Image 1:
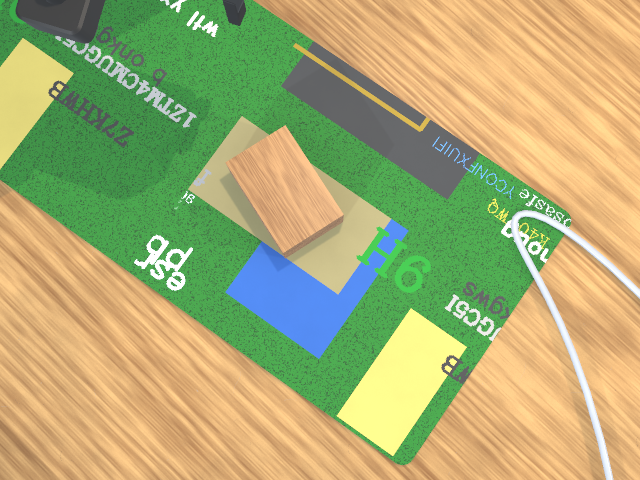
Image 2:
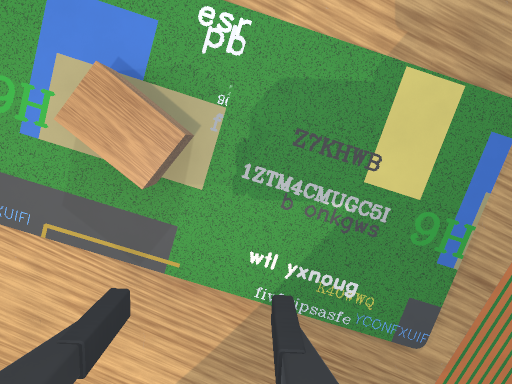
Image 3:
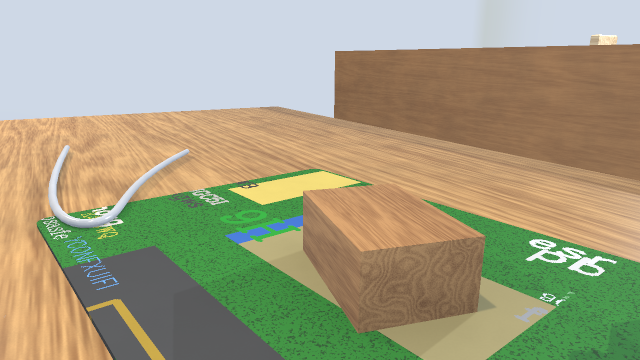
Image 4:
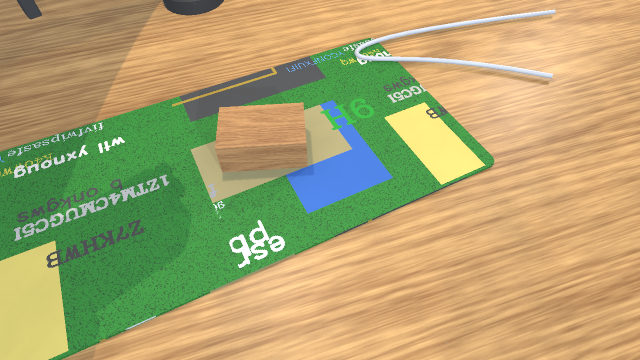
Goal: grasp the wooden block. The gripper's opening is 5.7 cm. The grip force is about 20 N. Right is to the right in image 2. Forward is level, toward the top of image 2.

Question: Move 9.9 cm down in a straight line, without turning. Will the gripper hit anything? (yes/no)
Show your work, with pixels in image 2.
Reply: Path of the gripper's tip: [201, 305] to [225, 236]
Height above the table: 16.6 cm to 6.7 cm
Nothing is in the way.
Answer: no
